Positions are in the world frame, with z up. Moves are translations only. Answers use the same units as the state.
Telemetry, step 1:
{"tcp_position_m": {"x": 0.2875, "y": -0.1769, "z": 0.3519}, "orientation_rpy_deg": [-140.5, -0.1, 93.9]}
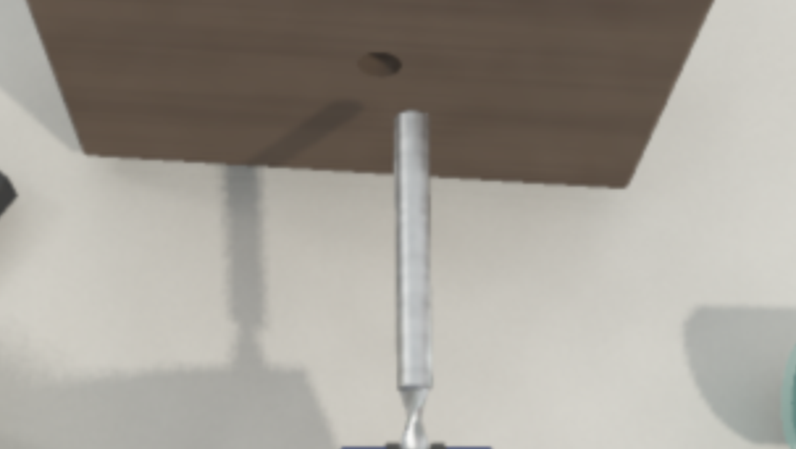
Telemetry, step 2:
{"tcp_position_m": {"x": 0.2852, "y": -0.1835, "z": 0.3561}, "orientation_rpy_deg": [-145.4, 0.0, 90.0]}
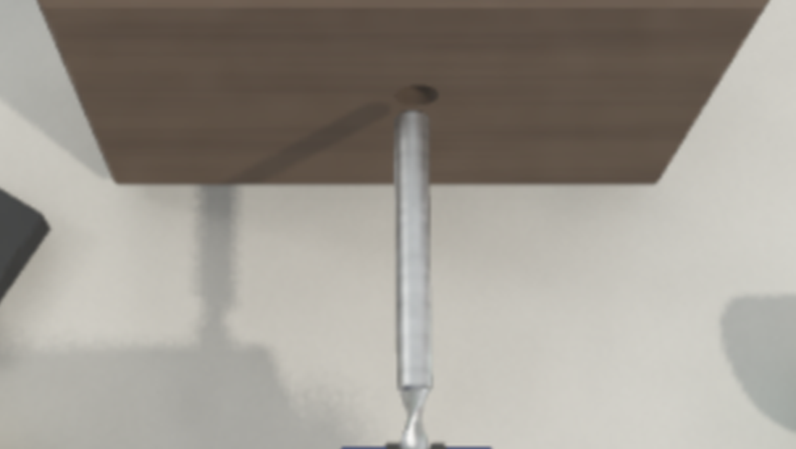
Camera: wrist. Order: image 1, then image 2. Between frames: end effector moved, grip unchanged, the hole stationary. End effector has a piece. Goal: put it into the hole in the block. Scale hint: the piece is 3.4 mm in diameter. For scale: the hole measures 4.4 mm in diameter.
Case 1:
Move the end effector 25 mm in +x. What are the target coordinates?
{"x": 0.3102, "y": -0.1835, "z": 0.3561}

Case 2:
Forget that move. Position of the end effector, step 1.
{"x": 0.2875, "y": -0.1769, "z": 0.3519}

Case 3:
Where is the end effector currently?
{"x": 0.2852, "y": -0.1835, "z": 0.3561}
